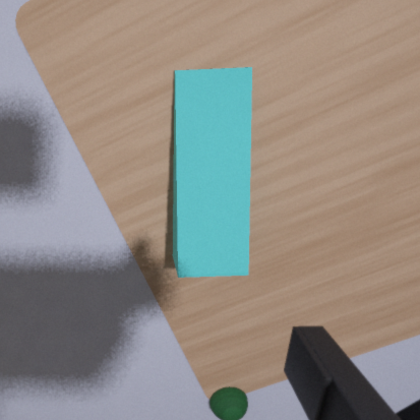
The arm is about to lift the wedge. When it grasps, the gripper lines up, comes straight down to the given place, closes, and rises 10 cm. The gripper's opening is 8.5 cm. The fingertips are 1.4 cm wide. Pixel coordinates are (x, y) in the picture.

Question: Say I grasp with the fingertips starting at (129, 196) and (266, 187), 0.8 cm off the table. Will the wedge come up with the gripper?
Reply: Yes.
